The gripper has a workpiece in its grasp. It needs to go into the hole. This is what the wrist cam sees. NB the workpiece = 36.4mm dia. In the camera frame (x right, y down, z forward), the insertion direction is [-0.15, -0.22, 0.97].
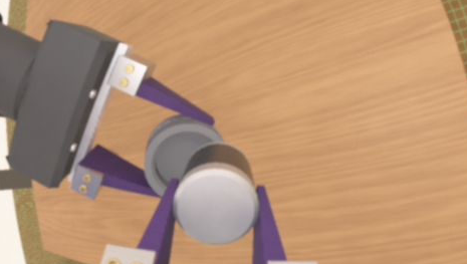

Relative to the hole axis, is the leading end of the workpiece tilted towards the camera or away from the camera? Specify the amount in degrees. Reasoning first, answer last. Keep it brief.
If it were straight, the workpiece would be seen about 26° from end-on
It's seen about 19° from end-on
Its tail end leans 26 - 19 = 7° towards the camera, so its leading end points away from the camera
Answer: 7° away
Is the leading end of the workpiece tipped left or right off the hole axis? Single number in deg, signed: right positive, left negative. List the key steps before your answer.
Leading end at (218, 171)
50 mm back along its center line: (215, 209)
If it were straight, that would be at (237, 217)
The difference has a component of 18.5 px left
At about 2.35 px/mm, that's 18.5 / 2.35 = 7.9 mm
Its tail end leans asin(7.9 / 50) = 9° that way, so its leading end points right
Answer: 9
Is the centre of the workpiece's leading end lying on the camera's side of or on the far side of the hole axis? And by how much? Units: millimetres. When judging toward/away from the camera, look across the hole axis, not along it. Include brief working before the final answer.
Leading end at (218, 171), hole at (187, 166)
Gap along the axis ≈ 4.9 mm
Pushed straight in, it lands at (217, 167)
Its miss has a component of 9.6 px away from the camera
Scale that way ≈ 1.56 px/mm
Offset = 9.6 / 1.56 = 6.2 mm
Answer: 6.2 mm to the far side
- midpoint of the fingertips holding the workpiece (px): (217, 188)
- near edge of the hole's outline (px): (178, 135)
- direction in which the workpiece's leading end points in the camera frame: [0.04, -0.13, 0.99]
